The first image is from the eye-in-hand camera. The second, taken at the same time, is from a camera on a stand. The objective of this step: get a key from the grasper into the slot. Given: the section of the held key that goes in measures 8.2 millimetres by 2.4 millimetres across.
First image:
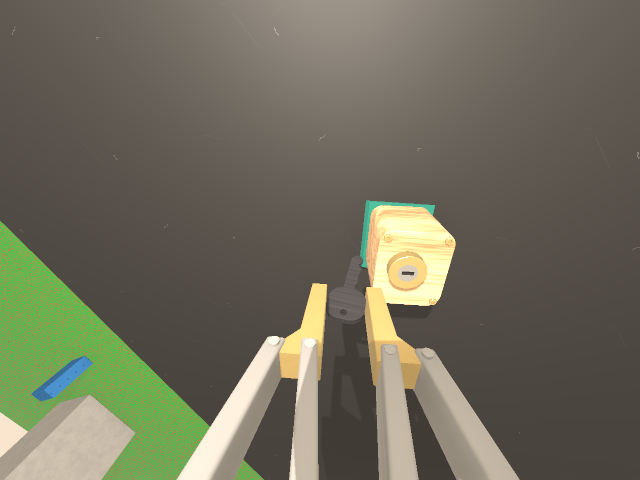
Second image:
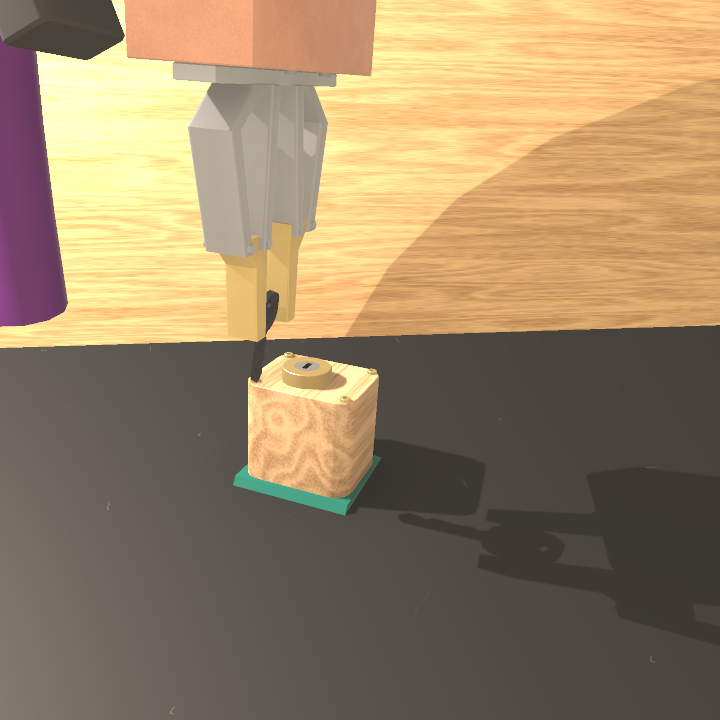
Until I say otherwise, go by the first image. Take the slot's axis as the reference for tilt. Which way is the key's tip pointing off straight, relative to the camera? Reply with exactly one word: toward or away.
toward
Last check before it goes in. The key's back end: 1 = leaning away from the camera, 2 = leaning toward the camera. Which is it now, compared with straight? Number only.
1
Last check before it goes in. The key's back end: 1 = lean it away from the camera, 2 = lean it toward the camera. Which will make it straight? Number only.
2
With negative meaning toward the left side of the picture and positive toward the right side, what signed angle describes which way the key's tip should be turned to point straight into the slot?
-16°
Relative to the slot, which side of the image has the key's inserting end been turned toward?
Right
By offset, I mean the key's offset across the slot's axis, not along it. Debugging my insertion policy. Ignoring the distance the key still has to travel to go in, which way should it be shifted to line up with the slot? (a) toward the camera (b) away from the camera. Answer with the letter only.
b
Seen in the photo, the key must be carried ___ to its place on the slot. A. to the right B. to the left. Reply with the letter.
A
